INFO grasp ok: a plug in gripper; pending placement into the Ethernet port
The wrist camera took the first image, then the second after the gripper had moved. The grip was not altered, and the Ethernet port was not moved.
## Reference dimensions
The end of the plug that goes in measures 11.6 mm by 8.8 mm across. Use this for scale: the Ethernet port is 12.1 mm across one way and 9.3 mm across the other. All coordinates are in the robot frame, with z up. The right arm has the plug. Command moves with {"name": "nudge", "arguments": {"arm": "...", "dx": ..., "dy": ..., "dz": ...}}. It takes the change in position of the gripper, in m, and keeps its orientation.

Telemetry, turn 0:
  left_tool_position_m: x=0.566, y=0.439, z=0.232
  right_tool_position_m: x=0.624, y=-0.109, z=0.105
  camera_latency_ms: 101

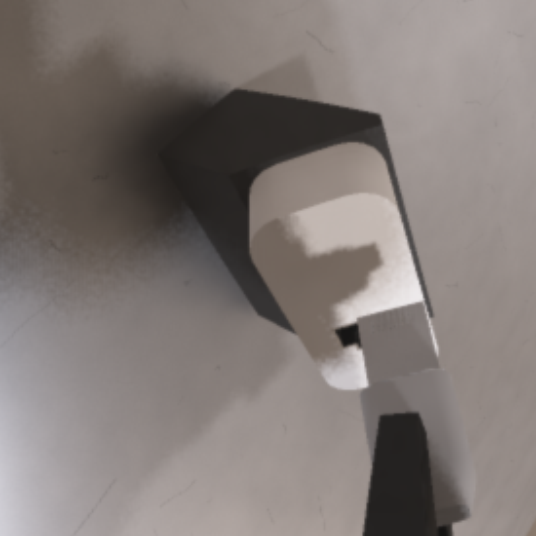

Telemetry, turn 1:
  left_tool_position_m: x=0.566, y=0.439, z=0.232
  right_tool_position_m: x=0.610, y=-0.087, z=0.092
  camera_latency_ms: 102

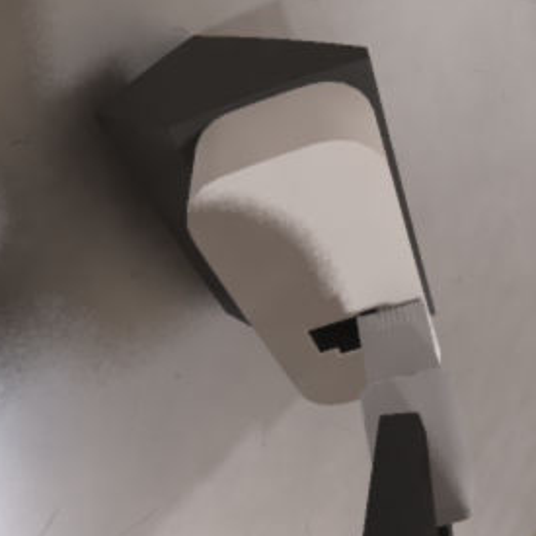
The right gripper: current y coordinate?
-0.087
